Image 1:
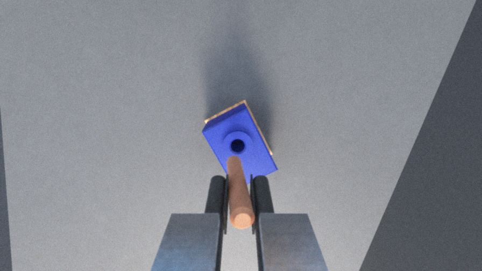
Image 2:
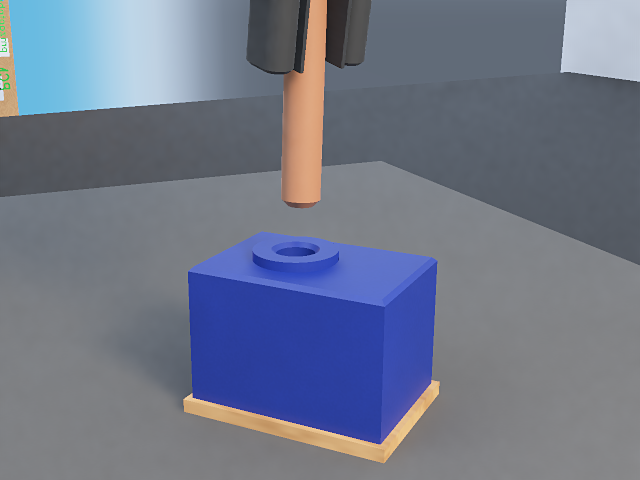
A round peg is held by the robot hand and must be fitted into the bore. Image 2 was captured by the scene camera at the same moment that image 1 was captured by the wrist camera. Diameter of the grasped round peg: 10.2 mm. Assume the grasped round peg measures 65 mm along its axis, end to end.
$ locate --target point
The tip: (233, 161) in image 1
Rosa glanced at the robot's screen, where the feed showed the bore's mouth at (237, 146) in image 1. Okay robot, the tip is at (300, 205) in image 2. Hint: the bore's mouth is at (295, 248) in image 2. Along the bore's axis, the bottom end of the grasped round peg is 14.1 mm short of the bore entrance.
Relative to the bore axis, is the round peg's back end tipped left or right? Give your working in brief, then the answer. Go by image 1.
Tip at (233, 161)
50 mm back along its center line: (239, 200)
If it were straight, that would be at (234, 202)
The difference has a component of 5.2 px right
At about 2.13 px/mm, that's 5.2 / 2.13 = 2.4 mm
Its back end leans asin(2.4 / 50) = 3° that way, so its tip points left
=> right

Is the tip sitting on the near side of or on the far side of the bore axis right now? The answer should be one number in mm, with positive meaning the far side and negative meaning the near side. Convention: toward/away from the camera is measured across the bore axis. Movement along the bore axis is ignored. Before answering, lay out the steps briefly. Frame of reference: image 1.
Image 1: tip at (233, 161), bore at (237, 146)
Image 2: tip at (300, 205), bore at (295, 248)
Let g be the gap along the axis, d the offset away from image 1's camera, and s the offset to the right in image 1
s ≈ -3.4 mm
In image 1 it looks 10.4 mm out along the axis: 0.31 g + 0.95 d + 0.03 s = 10.4
In image 2 it looks 11.2 mm out along the axis: 0.95 g - 0.24 d + 0.19 s = 11.2
Solving: g = 14.1 mm, d = 6.5 mm
=> 6.5

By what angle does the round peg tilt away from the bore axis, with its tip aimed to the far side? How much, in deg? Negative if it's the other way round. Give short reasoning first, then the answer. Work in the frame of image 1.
Tip at (233, 161)
50 mm back along its center line: (239, 200)
If it were straight, that would be at (234, 202)
The difference has a component of 1.7 px to the near side
At about 1.88 px/mm, that's 1.7 / 1.88 = 0.9 mm
Its back end leans asin(0.9 / 50) = 1° that way, so its tip points to the far side
=> 1

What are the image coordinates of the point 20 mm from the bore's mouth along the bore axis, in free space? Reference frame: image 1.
(238, 155)

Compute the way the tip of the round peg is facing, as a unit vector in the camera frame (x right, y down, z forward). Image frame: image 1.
[-0.08, -0.24, 0.97]

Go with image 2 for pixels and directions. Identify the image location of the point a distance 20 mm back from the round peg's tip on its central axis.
(302, 128)

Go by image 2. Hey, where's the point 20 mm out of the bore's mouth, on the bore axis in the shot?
(295, 176)

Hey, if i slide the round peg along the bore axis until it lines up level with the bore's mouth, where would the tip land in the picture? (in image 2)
(300, 257)

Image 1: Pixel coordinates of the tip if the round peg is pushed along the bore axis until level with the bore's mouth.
(233, 154)

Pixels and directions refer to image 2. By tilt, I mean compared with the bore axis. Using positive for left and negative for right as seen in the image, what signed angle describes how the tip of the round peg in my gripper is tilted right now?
2°
